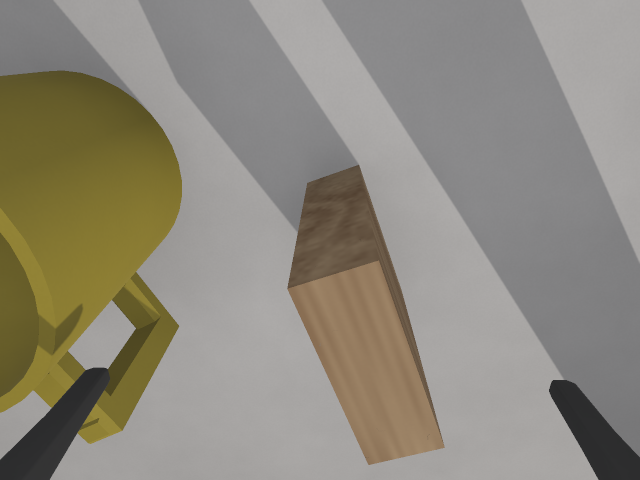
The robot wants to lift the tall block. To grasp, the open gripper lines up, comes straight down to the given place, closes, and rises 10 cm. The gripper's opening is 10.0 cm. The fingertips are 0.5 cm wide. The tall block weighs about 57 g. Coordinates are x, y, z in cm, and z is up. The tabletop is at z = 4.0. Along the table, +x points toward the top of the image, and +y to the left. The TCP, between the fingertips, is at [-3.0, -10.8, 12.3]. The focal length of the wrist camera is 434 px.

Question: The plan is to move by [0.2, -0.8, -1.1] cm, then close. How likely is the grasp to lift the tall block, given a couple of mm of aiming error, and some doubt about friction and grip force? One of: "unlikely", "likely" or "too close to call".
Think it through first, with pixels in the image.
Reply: Open fingertips: [158, 337] and [563, 347]
Their height above the table: 7.2 cm
Way in: clear.
The fingers overlap it by 0.6 cm from their tips.
Width at the pads: 2.3 cm
Once gripped, the pads press on it about 20° from head-on.
Weight: about 57 g
Center of mass: [362, 290], 0.5 cm horizontally from the middle of where it's gripped
The pads can hold that.
Answer: likely

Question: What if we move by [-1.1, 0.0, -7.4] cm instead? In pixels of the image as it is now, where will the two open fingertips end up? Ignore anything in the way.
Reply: [202, 265] and [457, 270]

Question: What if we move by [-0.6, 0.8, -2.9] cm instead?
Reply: [132, 319] and [471, 327]

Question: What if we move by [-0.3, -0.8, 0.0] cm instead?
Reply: [147, 383] and [585, 395]

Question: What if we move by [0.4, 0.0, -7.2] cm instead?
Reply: [197, 231] and [464, 236]

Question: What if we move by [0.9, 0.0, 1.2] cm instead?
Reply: [70, 381] and [589, 396]

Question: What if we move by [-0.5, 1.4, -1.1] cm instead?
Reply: [79, 358] and [468, 368]
